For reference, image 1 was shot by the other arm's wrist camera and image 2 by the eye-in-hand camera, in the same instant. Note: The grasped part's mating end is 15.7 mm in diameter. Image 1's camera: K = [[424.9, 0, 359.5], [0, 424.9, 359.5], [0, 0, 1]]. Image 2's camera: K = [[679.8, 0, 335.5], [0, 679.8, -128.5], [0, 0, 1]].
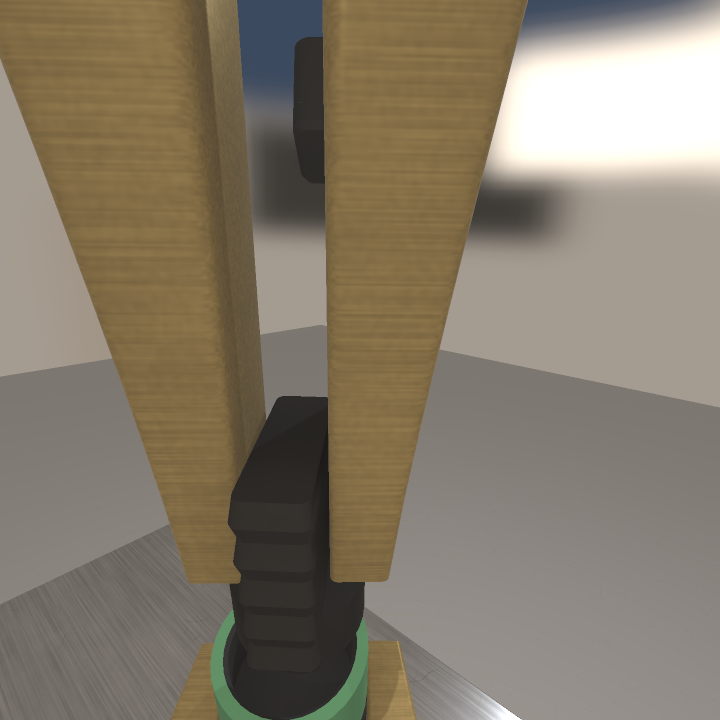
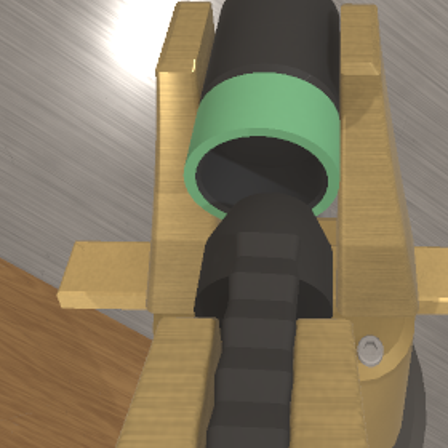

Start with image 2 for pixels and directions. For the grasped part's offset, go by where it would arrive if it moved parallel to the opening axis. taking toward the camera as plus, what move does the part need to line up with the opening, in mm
+1 mm

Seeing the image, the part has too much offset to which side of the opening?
The right

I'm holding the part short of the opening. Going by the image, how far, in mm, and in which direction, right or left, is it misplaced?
2 mm, right

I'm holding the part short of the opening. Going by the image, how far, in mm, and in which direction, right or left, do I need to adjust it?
2 mm, left
